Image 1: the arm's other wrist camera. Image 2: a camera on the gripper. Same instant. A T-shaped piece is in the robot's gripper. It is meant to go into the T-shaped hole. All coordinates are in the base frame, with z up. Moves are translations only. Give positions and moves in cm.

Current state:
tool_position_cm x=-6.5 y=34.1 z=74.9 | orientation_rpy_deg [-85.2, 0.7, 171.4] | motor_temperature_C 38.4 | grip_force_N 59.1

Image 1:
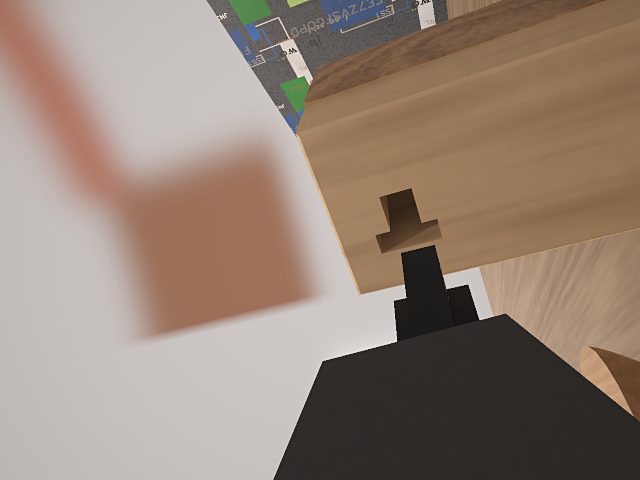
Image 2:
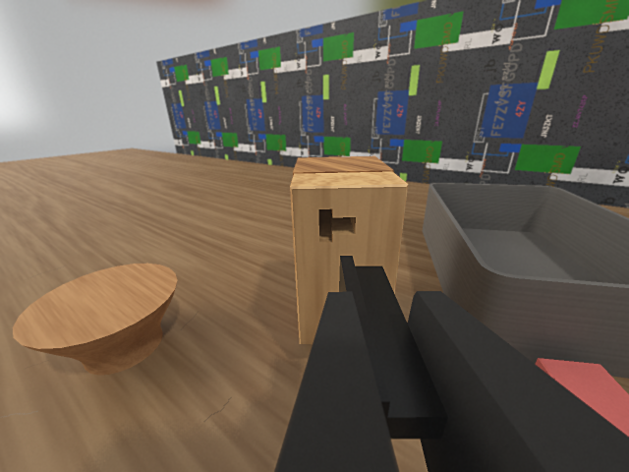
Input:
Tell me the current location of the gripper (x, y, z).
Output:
x=-6.5 y=34.1 z=74.9
